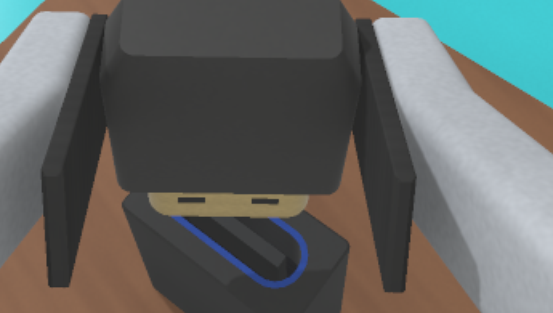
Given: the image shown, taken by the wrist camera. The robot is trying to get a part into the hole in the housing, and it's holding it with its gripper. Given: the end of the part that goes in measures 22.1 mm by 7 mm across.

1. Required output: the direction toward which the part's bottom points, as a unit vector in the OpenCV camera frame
[-0.02, 0.62, 0.79]
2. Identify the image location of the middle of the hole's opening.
(233, 224)
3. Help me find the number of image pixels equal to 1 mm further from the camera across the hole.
6.6
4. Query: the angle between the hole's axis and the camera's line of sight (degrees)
20
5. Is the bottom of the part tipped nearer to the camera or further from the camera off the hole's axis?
Nearer
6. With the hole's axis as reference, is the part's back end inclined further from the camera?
Yes
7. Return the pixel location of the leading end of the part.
(228, 193)
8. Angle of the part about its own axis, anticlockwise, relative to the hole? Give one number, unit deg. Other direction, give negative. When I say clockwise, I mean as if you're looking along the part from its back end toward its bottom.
37
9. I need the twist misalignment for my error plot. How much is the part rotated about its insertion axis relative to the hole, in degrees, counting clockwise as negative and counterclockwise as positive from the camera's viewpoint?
37°
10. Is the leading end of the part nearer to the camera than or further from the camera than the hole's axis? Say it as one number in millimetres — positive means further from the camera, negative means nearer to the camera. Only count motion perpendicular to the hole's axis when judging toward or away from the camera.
0
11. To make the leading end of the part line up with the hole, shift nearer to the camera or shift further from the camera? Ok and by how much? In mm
0 mm
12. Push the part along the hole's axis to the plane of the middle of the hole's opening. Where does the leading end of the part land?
(232, 223)
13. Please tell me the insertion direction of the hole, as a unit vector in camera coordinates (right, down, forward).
[0.04, 0.56, 0.83]
